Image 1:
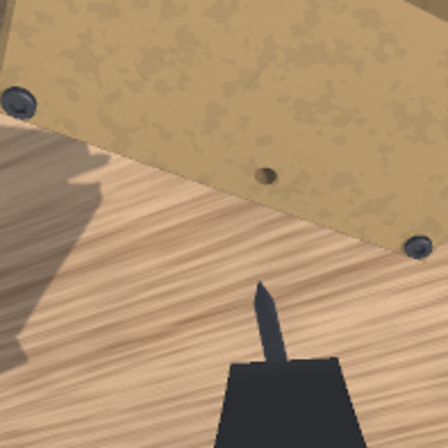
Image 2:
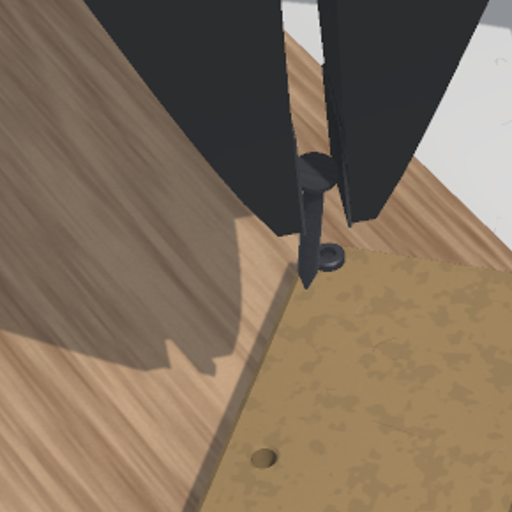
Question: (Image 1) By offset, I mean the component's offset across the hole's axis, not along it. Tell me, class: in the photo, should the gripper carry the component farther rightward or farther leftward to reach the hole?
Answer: It should carry it farther rightward.
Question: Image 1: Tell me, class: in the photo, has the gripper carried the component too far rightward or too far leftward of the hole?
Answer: It has carried it too far leftward.
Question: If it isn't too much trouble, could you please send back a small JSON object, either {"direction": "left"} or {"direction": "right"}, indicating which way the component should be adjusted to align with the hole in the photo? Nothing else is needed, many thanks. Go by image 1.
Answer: {"direction": "right"}
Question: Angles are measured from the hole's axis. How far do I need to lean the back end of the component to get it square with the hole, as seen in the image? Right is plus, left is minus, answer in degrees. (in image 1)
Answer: -9.0°
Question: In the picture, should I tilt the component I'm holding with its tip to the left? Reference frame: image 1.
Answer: No
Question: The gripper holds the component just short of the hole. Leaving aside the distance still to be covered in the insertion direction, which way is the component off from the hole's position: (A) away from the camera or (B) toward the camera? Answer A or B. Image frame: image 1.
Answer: B
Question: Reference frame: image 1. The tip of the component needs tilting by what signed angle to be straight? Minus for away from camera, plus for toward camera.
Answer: +6.4°
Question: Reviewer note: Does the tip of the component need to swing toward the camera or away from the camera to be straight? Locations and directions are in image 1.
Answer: The tip needs to swing 6.4° toward the camera.
